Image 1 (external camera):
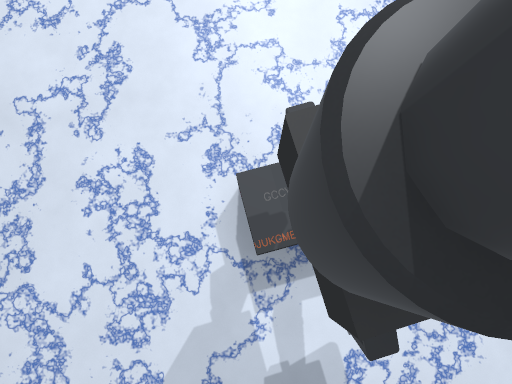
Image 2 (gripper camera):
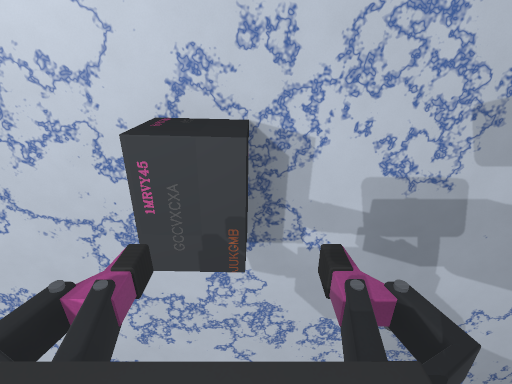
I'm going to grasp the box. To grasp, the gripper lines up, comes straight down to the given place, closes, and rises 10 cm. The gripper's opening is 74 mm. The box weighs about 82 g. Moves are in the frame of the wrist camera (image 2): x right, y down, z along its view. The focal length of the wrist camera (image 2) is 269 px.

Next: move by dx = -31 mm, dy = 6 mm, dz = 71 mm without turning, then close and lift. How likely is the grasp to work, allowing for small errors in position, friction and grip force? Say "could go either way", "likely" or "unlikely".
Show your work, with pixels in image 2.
Open fingertips: (147, 241) and (252, 241)
Their height above the table: 37 mm
Way in: clear.
The fingers overlap it by 19 mm from their tips.
Width at the pads: 66 mm
Once gripped, the pads press on it head-on.
Weight: about 82 g
Center of mass: (198, 192), 34 mm horizontally from the middle of where it's gripped
The pads can hold that.
Answer: likely
